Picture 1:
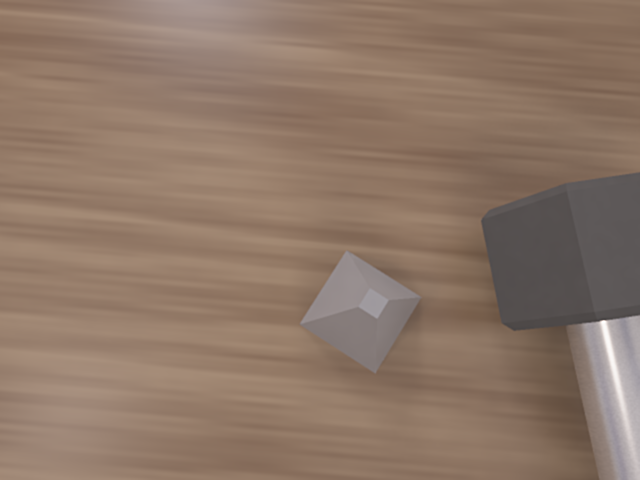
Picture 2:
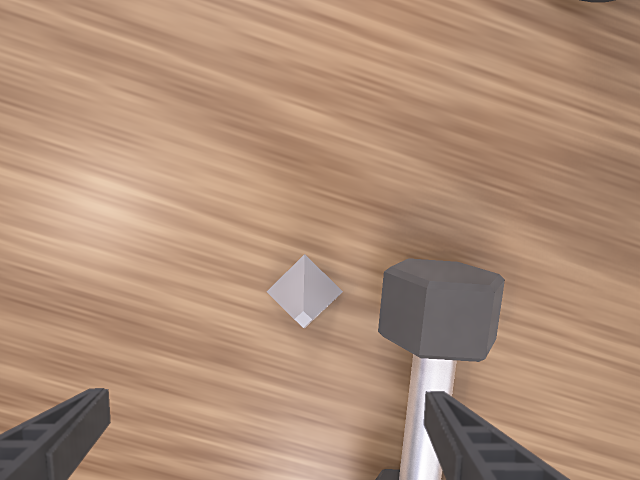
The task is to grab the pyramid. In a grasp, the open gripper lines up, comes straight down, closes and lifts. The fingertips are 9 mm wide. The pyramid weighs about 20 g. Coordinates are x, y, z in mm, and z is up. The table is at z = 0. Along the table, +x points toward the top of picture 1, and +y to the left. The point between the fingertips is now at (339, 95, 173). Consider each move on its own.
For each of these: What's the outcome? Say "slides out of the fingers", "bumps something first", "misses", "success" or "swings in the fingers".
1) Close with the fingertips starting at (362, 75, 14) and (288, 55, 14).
slides out of the fingers
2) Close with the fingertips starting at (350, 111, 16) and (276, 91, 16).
slides out of the fingers
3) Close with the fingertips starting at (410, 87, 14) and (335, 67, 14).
misses
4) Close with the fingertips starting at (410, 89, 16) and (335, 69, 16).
misses
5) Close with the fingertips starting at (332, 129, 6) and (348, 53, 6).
bumps something first
